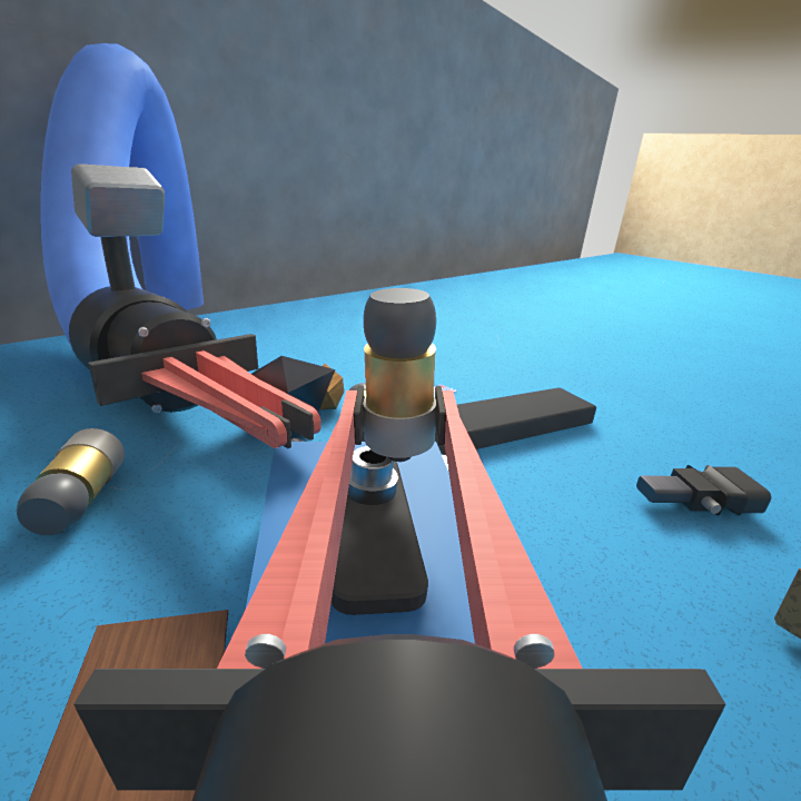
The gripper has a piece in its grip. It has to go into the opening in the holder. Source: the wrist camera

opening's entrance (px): (372, 456)
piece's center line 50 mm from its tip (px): (399, 323)
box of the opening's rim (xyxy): [358, 449, 386, 463]
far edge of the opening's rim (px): (373, 449)
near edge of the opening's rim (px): (371, 463)
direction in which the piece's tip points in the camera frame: [0.00, 0.89, 0.46]
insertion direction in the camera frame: [-0.08, 0.91, 0.42]
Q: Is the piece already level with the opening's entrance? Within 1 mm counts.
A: yes
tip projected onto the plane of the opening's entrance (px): (399, 456)
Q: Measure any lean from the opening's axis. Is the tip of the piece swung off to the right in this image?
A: Yes.
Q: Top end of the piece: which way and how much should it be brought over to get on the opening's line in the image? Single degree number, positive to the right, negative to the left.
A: 5°
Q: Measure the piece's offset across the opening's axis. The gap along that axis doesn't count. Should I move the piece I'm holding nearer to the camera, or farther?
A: I should move it nearer.
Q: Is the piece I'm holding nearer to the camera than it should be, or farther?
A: It's farther than it should be.
